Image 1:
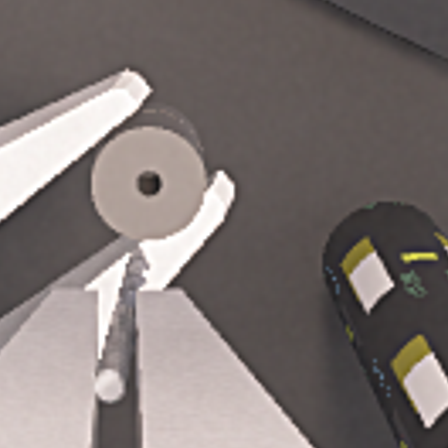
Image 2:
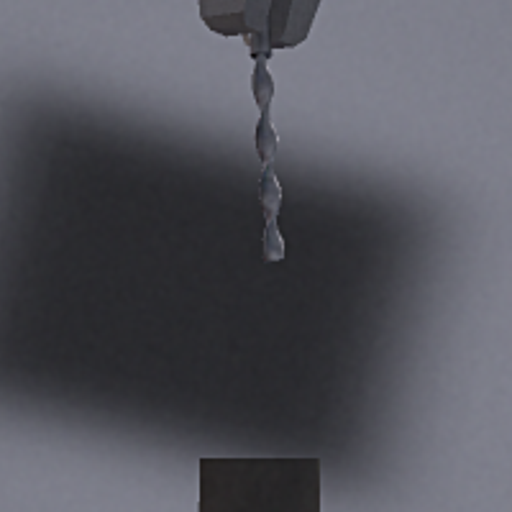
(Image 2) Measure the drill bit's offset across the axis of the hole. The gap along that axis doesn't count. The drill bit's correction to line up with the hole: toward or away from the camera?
Away
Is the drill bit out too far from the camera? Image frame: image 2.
No
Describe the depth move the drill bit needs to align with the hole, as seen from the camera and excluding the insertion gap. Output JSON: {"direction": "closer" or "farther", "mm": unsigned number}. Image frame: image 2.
{"direction": "farther", "mm": 3}
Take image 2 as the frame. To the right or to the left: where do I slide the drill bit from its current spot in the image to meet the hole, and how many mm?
To the left, 2 mm
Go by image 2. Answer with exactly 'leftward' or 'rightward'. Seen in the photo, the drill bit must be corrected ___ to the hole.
leftward
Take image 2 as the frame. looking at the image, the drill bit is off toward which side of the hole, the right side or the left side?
the right side
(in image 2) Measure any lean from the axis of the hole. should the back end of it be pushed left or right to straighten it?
right
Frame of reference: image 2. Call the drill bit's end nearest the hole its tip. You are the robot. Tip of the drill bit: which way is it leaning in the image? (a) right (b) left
a
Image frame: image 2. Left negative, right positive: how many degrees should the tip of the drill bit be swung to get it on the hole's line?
-3°
